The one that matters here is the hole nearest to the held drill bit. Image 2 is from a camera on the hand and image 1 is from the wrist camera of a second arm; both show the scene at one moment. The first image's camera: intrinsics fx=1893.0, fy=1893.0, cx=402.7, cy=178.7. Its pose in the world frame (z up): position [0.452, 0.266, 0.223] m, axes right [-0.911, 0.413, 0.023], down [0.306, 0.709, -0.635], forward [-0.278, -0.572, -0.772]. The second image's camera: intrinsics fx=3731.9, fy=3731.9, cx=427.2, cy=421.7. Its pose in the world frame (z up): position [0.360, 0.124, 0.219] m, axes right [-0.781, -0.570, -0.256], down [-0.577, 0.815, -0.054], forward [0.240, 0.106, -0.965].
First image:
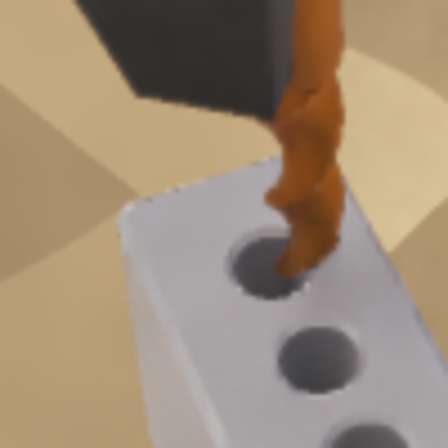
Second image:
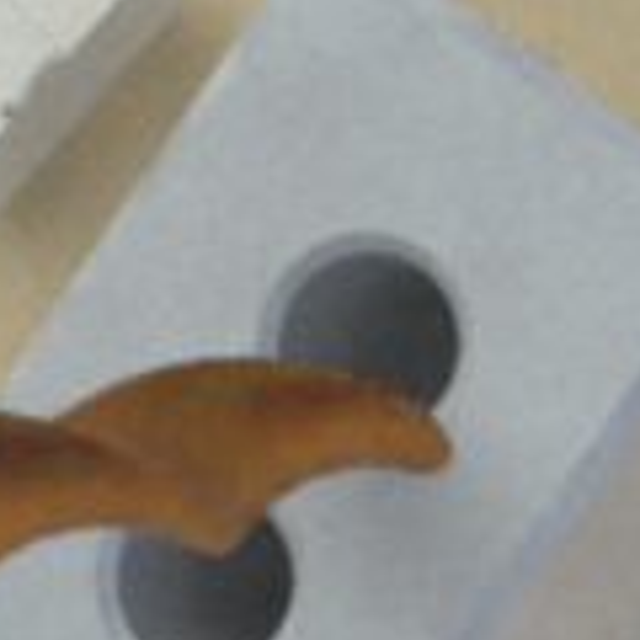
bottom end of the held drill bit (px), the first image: (307, 253)
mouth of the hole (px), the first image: (272, 263)
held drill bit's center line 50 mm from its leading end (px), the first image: (296, 66)
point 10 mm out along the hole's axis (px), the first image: (269, 209)
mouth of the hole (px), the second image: (363, 343)
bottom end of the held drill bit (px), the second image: (378, 421)
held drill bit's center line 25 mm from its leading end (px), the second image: (71, 484)
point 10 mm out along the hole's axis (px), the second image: (303, 327)
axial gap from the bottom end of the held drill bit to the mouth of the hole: 2.7 mm
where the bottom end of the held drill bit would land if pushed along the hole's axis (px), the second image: (393, 424)
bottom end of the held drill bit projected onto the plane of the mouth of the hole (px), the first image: (308, 268)

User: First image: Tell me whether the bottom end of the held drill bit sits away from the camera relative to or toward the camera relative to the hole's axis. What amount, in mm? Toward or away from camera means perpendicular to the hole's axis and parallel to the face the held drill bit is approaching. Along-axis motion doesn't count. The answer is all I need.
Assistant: toward, 0.9 mm

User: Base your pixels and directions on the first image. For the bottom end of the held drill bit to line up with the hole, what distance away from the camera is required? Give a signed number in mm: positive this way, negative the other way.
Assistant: +0.9

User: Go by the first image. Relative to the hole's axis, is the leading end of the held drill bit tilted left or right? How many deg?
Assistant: right, 1 degree

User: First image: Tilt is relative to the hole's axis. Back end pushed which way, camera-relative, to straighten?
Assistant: Away from the camera.

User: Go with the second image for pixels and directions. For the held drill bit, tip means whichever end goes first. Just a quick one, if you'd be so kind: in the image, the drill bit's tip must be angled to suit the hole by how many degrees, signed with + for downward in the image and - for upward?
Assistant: +12°

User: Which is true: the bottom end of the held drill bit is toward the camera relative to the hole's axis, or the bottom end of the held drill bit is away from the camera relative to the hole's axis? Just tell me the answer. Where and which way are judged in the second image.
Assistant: toward
